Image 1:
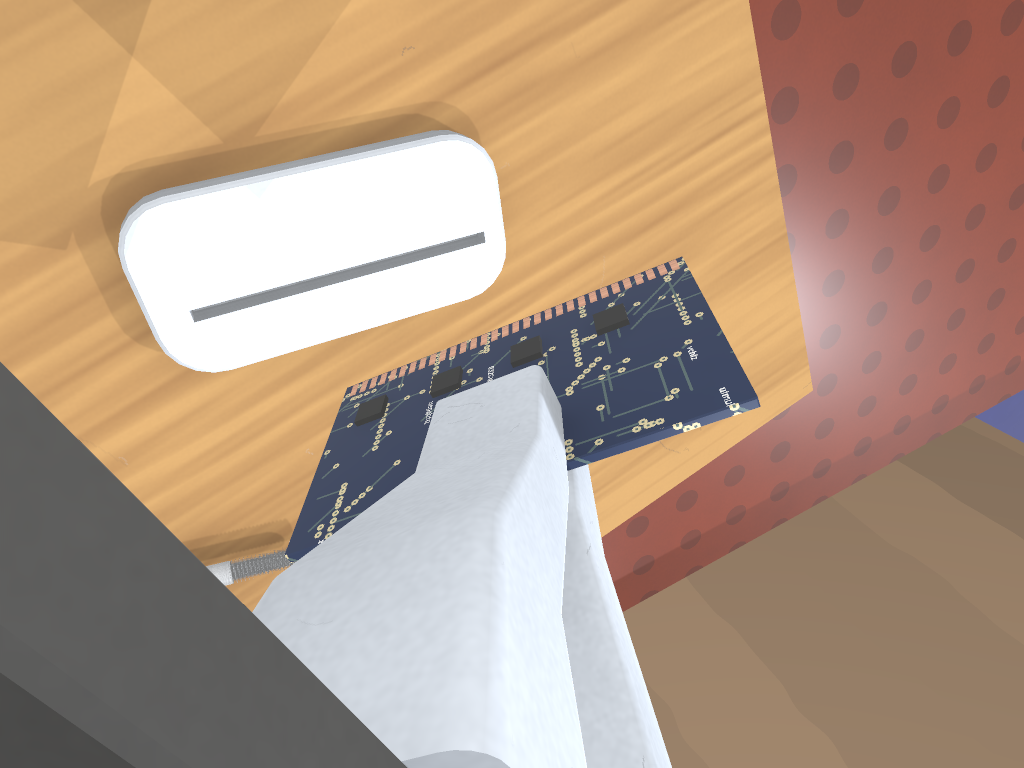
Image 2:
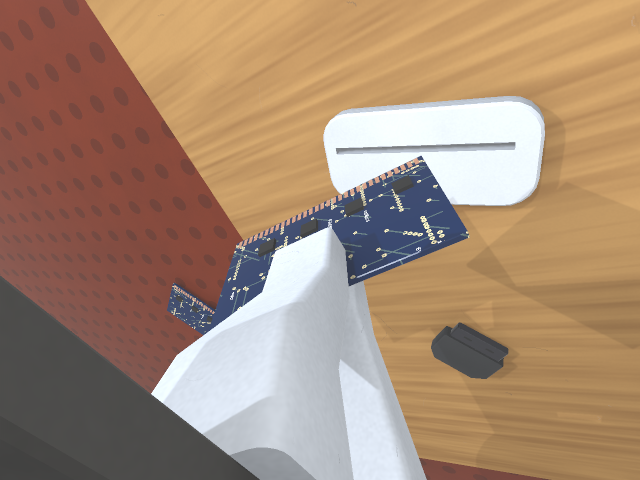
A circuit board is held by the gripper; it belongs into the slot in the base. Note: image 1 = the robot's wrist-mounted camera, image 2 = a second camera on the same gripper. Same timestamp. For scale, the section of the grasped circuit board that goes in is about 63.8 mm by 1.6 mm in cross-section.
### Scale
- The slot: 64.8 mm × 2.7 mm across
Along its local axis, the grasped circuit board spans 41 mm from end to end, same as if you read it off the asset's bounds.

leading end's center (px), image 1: (506, 329)
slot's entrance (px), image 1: (347, 274)
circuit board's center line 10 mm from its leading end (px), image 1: (506, 358)
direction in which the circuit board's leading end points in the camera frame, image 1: [0.00, -0.55, 0.84]
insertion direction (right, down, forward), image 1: [-0.40, -0.46, 0.79]
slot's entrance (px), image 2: (416, 148)
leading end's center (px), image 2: (323, 204)
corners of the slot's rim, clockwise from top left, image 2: (335, 148), (515, 142), (514, 149), (337, 154)
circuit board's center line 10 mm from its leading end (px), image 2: (324, 220)
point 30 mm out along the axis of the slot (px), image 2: (396, 187)
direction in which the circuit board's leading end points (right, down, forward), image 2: [0.00, -0.55, 0.84]
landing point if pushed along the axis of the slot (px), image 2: (367, 148)
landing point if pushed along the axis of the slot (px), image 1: (431, 254)

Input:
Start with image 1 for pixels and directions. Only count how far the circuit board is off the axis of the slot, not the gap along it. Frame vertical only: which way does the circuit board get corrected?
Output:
Toward the bottom

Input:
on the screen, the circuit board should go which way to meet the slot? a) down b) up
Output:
a

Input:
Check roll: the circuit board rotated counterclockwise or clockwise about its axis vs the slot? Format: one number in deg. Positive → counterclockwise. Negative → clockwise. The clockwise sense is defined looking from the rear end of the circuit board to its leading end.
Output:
17

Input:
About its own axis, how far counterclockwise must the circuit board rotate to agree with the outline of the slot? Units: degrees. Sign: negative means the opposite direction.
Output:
-17

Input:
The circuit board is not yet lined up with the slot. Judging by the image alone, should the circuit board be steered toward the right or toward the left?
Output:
Toward the left

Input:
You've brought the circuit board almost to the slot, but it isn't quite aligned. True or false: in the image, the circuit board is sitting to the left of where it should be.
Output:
False

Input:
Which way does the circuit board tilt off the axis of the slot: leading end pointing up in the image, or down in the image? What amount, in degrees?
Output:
up, 3 deg

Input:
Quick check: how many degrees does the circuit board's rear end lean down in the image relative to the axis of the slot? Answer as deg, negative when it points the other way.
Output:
3

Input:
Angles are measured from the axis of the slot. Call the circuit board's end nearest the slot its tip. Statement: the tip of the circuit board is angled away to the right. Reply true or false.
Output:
true
